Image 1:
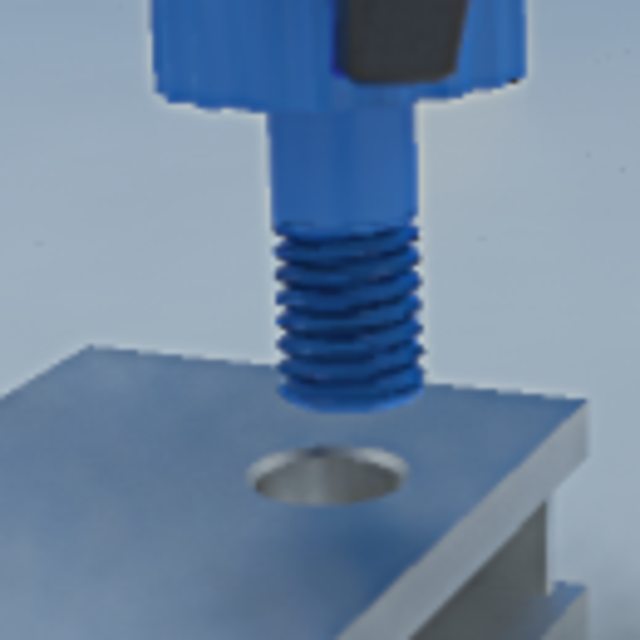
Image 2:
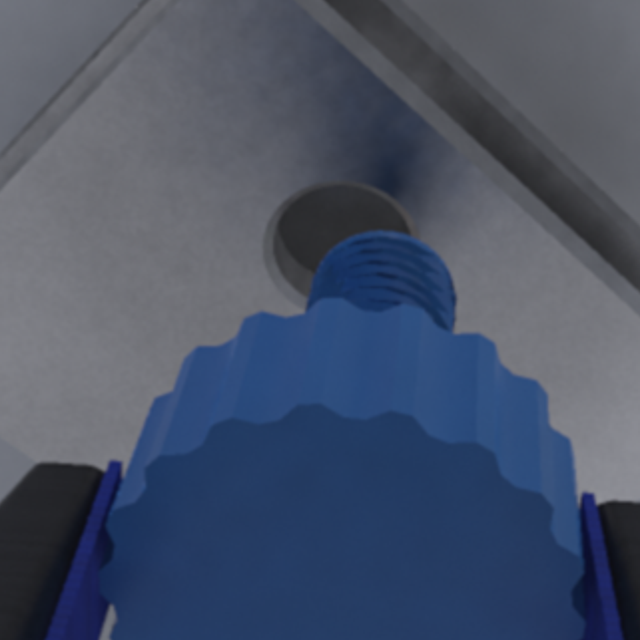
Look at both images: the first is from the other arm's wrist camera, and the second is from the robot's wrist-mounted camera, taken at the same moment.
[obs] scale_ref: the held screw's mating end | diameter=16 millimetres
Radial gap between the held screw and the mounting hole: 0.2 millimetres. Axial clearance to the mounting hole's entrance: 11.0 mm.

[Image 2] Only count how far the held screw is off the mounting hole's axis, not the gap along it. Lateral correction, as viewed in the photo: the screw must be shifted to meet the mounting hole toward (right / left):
Left
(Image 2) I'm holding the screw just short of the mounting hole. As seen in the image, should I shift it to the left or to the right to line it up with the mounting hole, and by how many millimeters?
To the left, 5.1 mm
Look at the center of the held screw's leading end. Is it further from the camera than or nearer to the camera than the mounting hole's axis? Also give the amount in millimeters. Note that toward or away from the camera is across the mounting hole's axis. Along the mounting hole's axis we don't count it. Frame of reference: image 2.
1.7 mm nearer
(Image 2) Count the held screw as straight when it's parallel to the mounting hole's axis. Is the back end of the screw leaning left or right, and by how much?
Left, 2°
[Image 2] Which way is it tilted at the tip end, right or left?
right
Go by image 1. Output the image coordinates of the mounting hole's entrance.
[327, 474]
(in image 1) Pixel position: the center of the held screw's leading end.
[352, 393]
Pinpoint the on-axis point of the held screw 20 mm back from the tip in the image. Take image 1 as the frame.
[344, 212]
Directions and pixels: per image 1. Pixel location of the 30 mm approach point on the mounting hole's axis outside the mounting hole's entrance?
[317, 214]
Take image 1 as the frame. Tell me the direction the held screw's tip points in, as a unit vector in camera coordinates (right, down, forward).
[0.08, 0.96, 0.28]
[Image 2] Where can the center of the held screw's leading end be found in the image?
[384, 291]
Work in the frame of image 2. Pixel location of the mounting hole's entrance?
[342, 252]
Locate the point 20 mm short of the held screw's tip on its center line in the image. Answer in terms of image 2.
[369, 395]
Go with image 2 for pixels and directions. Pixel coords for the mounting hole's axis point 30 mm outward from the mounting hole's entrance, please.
[325, 401]
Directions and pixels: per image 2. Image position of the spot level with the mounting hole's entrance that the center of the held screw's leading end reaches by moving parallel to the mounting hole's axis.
[387, 243]
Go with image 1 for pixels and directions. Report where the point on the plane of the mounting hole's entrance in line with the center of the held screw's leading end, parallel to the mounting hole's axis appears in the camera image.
[355, 488]
